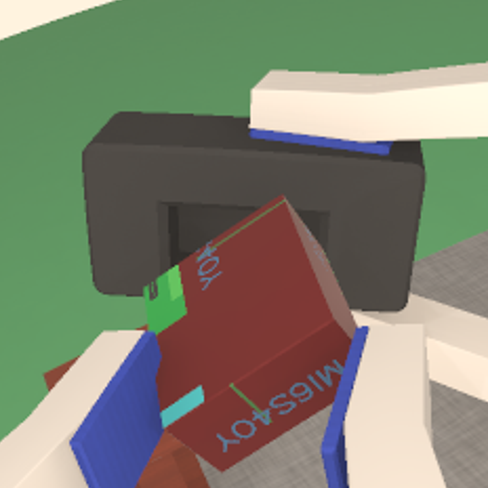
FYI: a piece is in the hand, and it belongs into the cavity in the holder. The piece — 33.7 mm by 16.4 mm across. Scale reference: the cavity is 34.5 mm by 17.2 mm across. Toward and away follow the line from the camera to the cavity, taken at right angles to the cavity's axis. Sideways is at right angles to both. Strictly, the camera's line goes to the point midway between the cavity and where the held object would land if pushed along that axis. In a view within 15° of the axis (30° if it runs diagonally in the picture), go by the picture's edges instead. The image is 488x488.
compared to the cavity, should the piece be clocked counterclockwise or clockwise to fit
clockwise
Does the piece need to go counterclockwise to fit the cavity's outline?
No
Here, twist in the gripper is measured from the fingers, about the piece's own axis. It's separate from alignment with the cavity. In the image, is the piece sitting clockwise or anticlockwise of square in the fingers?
anticlockwise
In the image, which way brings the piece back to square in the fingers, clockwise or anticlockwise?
clockwise
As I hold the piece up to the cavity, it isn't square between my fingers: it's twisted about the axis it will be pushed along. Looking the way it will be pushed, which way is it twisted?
Counterclockwise
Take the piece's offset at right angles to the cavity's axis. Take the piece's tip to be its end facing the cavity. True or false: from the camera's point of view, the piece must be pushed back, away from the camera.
True
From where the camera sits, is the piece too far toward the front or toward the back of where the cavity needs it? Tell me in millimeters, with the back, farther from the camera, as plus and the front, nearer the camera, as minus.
-4.9 mm
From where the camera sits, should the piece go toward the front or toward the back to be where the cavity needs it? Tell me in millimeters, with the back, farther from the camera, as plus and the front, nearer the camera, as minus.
+4.9 mm
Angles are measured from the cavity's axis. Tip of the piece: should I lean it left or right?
Right.
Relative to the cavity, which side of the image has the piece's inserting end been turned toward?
Left
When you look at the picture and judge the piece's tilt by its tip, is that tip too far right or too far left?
The tip is too far left.
